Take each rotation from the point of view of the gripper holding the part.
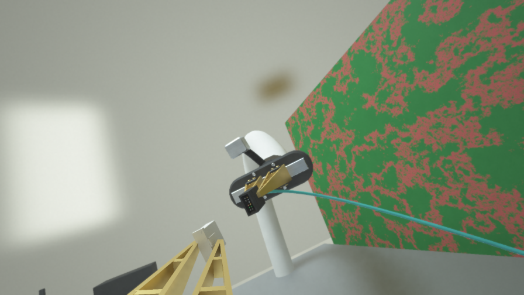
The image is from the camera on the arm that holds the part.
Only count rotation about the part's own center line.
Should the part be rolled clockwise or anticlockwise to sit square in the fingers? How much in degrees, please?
26° clockwise
